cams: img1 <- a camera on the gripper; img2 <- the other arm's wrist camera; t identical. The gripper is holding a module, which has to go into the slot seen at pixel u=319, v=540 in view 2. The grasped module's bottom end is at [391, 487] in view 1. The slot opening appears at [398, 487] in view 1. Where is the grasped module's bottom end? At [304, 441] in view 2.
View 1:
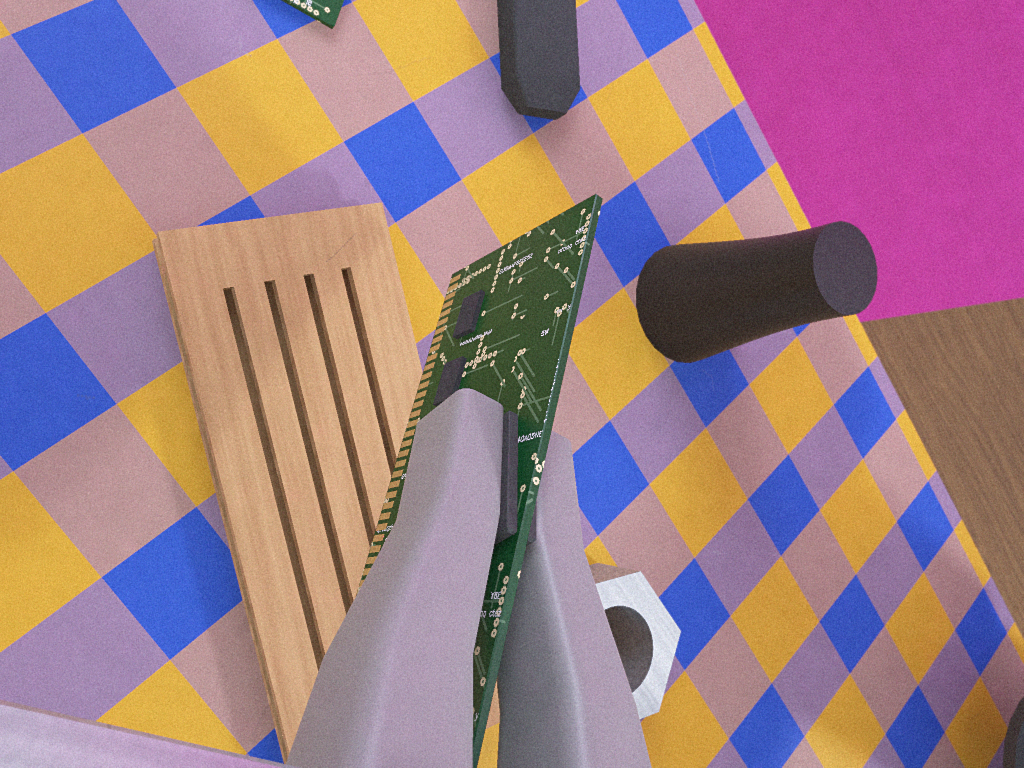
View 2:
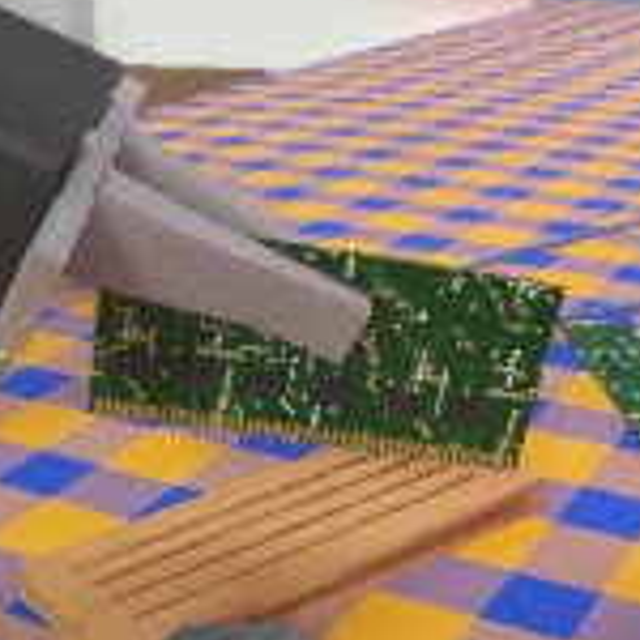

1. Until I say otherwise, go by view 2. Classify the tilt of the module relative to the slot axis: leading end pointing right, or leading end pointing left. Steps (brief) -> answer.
Leading end at [304, 441]
30 mm back along its center line: [328, 312]
If it were straight, that would be at [299, 307]
The difference has a component of 28.5 px right
At about 5.0 px/mm, that's 28.5 / 5.0 = 5.7 mm
Its rear end leans asin(5.7 / 30) = 11° that way, so its leading end points left
Answer: left
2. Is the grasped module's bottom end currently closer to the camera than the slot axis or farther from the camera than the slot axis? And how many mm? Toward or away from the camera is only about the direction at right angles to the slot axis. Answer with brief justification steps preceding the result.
View 2: leading end at [304, 441], slot at [319, 540]
View 1: leading end at [391, 487], slot at [398, 487]
Let g be the gap along the axis, d the offset away from view 2's camera, and s the offset to the right in view 2
s ≈ -2.5 mm
In view 2 it looks 21.0 mm out along the axis: 0.87 g + 0.5 d = 21.0
In view 1 it looks -1.2 mm out along the axis: 0.38 g - 0.89 d + 0.24 s = -1.2
Solving: g = 19.1 mm, d = 8.8 mm
Answer: farther, 8.8 mm
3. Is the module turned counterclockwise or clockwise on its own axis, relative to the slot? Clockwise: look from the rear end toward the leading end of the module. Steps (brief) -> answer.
Across its leading end, its midline runs from [98, 413] to [504, 469]
Matched to the slot, that would run from [125, 484] to [452, 406]
So it's rolled about 37° clockwise
Answer: clockwise
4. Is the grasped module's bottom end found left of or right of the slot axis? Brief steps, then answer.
Leading end at [304, 441], slot at [319, 540]
Gap along the axis ≈ 19.1 mm
Pushed straight in, it lands at [307, 520]
Its miss has a component of 11.6 px left
Scale that way ≈ 4.66 px/mm
Offset = 11.6 / 4.66 = 2.5 mm
Answer: left
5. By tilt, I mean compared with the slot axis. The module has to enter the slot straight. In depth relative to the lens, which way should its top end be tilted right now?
Away from the lens
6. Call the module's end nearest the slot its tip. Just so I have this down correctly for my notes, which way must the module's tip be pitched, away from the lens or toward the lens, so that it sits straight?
Toward
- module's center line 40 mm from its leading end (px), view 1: [528, 455]
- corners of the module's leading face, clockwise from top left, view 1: [448, 284], [455, 287], [320, 743], [311, 741]
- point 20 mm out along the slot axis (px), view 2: [316, 456]
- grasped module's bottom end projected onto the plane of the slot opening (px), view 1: [356, 483]
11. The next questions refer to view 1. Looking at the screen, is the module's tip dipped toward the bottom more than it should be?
Yes
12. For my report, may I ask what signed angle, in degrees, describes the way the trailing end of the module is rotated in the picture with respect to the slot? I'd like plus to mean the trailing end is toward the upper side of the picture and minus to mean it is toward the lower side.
+10°
